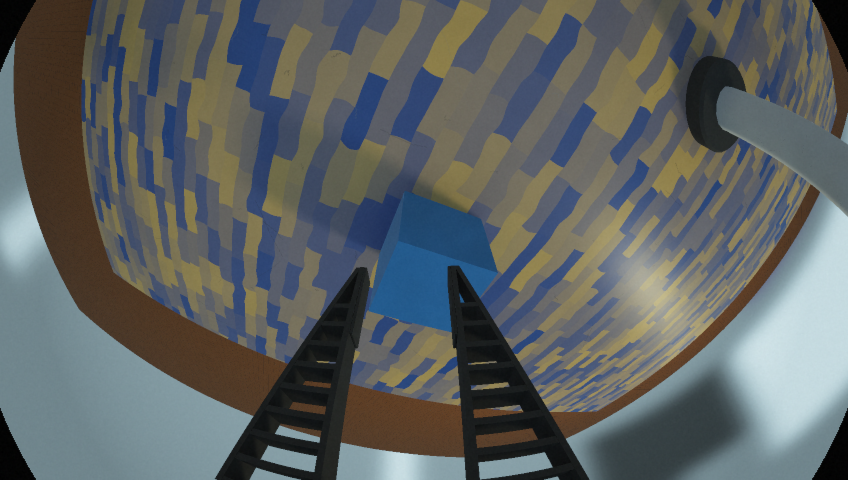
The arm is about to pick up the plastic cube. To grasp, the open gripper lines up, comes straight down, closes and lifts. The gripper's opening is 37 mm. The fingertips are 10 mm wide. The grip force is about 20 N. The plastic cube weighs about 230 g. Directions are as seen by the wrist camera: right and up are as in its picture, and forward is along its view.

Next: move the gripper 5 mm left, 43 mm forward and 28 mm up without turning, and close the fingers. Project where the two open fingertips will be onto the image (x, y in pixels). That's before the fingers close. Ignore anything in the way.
[373, 221] and [433, 219]

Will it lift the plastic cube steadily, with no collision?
No.

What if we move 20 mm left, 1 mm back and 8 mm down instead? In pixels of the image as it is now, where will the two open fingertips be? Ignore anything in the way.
[329, 290] and [405, 290]

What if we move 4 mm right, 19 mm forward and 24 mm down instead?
[384, 314] and [452, 313]

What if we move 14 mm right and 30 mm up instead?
[397, 210] and [476, 209]

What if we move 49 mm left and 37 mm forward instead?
[304, 266] and [360, 266]

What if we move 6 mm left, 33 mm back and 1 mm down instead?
[336, 289] and [438, 289]

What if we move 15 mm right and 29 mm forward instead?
[405, 269] and [470, 267]

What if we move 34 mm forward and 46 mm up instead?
[380, 191] and [443, 189]

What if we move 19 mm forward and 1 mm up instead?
[375, 269] and [444, 268]
